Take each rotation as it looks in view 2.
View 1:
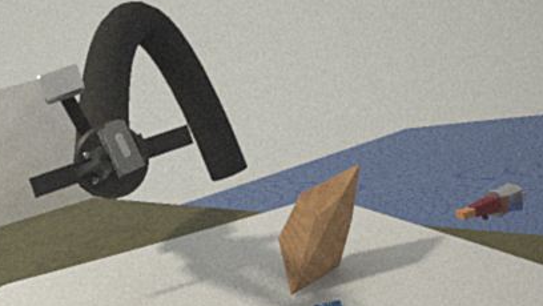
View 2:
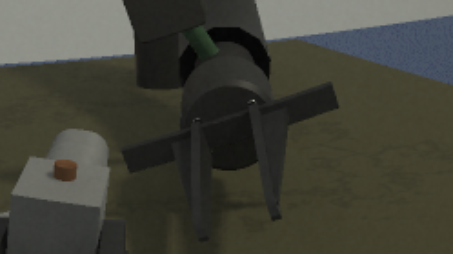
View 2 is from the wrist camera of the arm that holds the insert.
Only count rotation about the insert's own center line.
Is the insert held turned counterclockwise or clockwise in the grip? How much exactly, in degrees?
7 degrees clockwise
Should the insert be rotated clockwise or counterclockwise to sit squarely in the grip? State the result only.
counterclockwise
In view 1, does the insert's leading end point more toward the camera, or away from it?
toward
